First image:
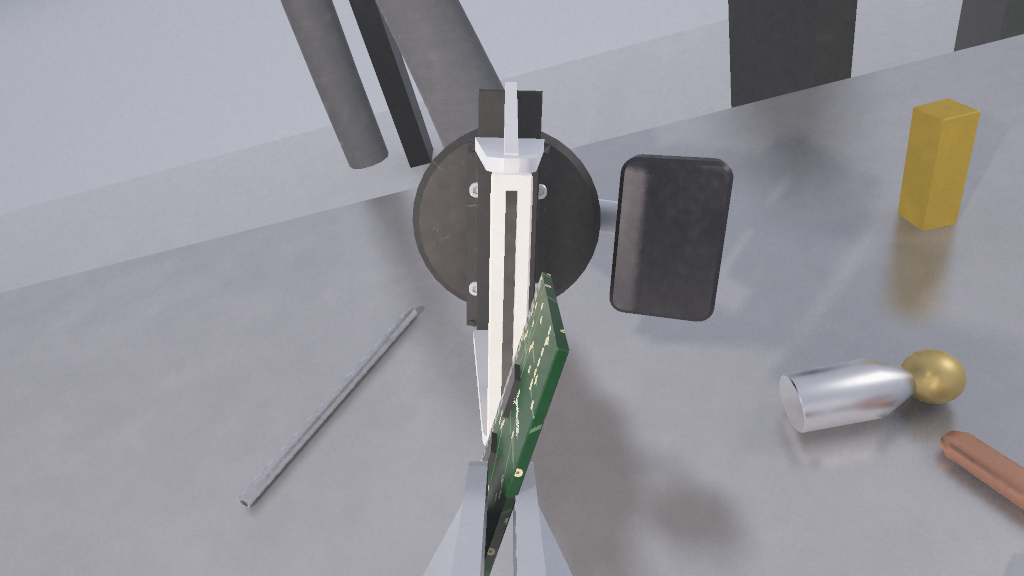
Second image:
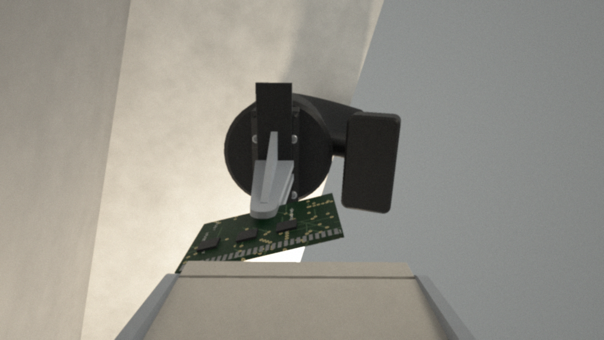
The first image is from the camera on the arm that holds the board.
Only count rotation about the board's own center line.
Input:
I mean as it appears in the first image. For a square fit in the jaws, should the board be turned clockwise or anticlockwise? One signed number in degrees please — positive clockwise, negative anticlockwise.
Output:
-15.1
